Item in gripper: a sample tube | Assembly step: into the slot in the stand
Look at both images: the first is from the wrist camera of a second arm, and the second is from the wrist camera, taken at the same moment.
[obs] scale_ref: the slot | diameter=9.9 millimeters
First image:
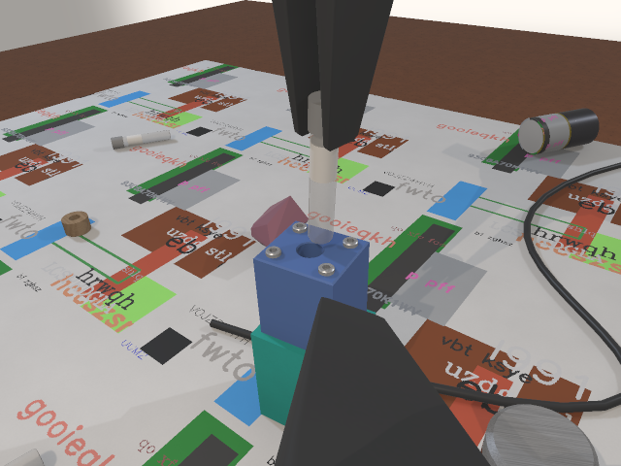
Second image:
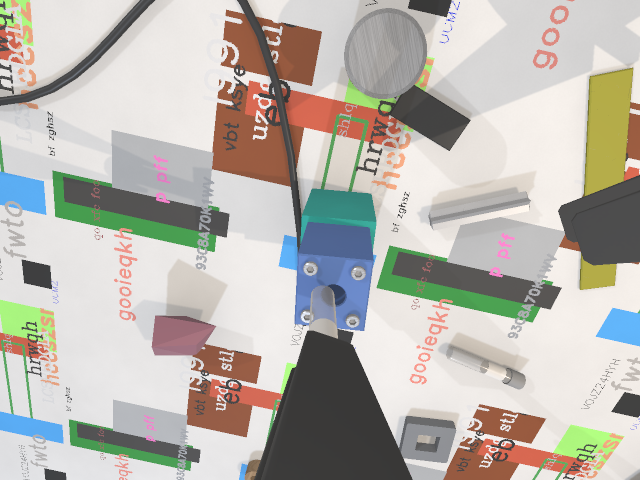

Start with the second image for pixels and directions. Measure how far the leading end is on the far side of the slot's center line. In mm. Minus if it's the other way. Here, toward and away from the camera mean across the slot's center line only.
-2

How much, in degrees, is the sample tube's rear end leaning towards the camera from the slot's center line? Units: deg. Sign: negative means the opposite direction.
5

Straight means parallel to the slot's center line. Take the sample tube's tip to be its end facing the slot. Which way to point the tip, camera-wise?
Toward the camera.

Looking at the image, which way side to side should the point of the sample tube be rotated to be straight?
Right

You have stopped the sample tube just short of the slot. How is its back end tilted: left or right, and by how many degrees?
Right, 4°

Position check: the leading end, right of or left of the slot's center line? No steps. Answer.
left

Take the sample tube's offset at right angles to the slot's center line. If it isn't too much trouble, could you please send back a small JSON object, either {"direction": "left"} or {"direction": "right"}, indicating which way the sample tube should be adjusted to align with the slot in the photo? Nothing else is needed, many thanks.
{"direction": "right"}

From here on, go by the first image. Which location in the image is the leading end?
[320, 236]

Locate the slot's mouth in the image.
[310, 249]

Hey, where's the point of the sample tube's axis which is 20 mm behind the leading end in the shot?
[322, 193]

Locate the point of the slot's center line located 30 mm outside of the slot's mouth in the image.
[307, 177]

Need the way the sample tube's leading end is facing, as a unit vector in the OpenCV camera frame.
[-0.02, 0.77, 0.64]

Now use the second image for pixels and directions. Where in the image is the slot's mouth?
[333, 295]

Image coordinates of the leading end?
[322, 295]

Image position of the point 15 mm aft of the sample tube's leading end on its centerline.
[322, 313]

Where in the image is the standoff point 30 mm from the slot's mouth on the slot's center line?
[329, 341]

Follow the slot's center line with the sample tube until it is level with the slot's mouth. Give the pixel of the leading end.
[323, 290]

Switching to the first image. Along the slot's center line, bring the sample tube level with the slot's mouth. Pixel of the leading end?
[320, 245]

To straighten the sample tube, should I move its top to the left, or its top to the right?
Top to the left

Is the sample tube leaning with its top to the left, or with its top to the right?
Top to the right
